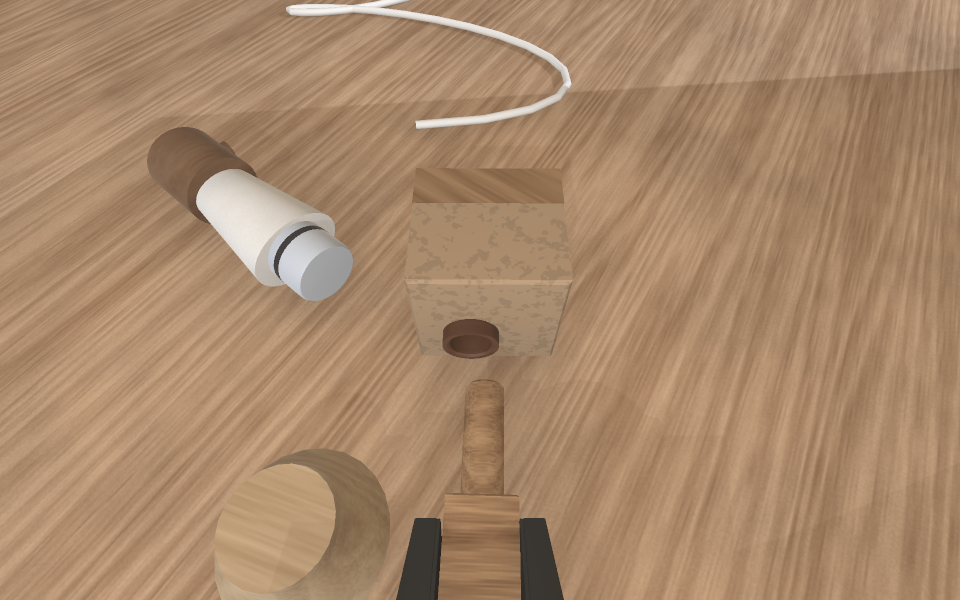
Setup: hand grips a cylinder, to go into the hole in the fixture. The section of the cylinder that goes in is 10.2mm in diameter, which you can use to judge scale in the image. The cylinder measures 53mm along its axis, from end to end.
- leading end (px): (484, 386)
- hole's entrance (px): (470, 346)
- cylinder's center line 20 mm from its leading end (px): (483, 462)
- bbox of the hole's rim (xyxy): [449, 336, 492, 355]
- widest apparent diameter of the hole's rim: 43 px
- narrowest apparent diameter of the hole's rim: 20 px
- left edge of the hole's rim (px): (449, 346)
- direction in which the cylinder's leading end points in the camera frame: [0.03, -0.81, 0.59]
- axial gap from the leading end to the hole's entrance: 12 mm
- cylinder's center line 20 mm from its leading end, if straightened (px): (484, 464)
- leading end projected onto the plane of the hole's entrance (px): (484, 346)

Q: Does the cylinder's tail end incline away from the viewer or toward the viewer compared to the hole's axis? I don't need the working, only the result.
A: toward

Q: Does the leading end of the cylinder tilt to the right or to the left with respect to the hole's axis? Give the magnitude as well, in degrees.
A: 1° right
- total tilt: 3°
